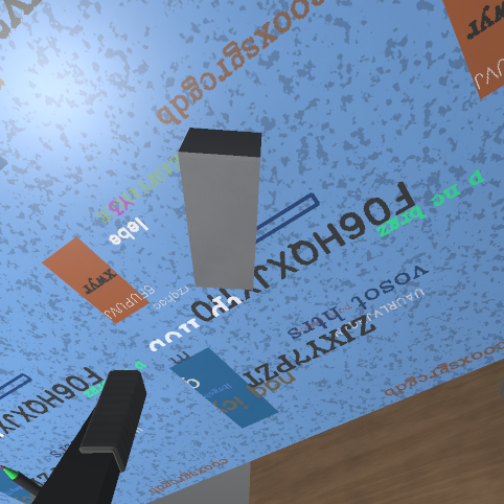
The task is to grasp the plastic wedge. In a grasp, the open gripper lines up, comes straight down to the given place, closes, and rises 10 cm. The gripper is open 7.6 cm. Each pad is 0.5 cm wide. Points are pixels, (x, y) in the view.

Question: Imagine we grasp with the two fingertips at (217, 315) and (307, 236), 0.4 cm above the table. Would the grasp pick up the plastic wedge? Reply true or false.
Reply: false
